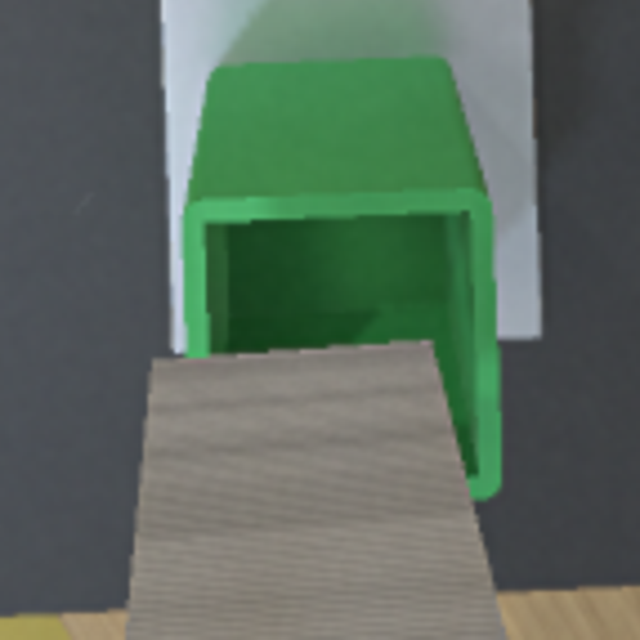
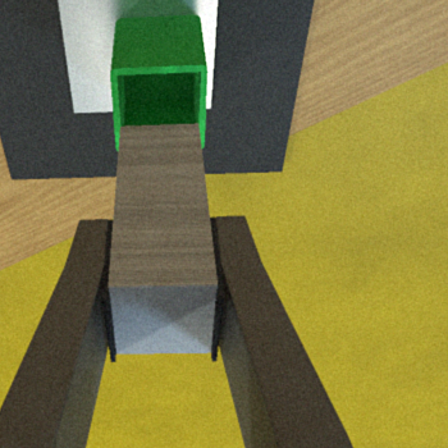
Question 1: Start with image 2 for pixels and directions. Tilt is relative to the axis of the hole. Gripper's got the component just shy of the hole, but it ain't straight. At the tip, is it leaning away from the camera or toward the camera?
Away
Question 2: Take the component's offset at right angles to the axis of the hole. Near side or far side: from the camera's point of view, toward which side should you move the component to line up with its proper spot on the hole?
Near side
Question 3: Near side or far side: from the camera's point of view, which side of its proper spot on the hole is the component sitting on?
Far side
